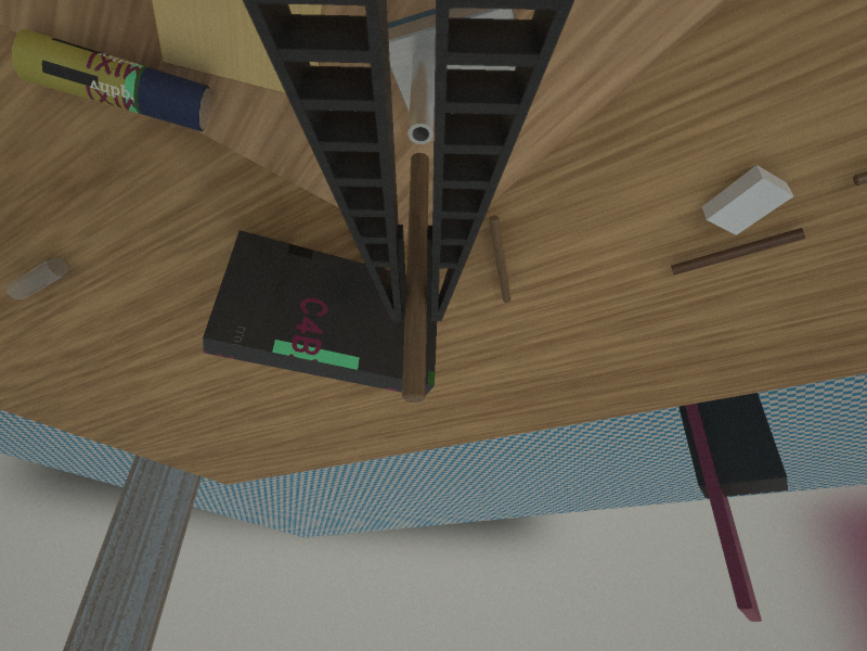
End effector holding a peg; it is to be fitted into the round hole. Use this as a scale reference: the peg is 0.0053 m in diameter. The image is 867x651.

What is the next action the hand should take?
Tilt the peg's back end 5° to the near side, pivoting on its tip. Shift the peg 10.0 mm to the far side. Then guide it straight in.
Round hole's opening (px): (420, 134)
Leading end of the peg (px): (419, 158)
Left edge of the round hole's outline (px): (412, 133)
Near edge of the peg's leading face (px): (420, 152)
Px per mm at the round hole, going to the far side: 2.5
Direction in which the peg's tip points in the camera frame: [0.01, -0.91, 0.42]
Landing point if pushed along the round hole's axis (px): (422, 107)
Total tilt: 5°
